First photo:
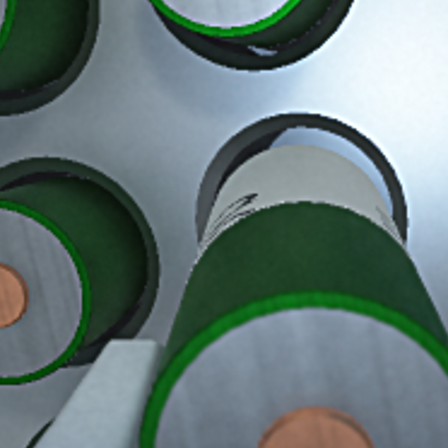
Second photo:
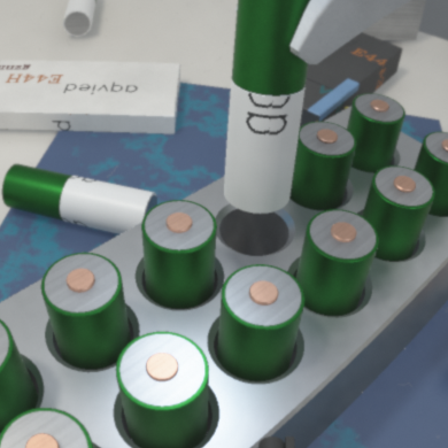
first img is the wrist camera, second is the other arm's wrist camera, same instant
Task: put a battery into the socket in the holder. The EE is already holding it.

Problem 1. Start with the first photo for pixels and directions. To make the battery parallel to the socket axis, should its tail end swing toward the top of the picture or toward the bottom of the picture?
up
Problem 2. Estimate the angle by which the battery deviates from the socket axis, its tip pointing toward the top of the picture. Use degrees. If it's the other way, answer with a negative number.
4
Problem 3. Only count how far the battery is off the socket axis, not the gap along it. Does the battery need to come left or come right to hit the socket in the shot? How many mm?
Left, 1.1 mm
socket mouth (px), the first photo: (301, 222)
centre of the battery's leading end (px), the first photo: (300, 236)
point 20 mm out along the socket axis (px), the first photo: (285, 243)
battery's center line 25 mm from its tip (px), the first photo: (303, 286)
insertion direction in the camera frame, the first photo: [0.00, -0.27, 0.96]
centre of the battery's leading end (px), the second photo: (256, 194)
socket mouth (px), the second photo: (254, 226)
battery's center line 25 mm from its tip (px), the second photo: (263, 124)
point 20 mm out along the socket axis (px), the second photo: (260, 180)
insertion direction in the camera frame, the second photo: [-0.11, 0.77, 0.63]
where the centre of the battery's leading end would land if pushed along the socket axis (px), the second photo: (253, 224)
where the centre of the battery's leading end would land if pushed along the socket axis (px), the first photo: (310, 222)
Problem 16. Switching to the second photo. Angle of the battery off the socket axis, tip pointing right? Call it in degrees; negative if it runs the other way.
1
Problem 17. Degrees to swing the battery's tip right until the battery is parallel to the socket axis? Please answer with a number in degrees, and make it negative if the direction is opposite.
-1
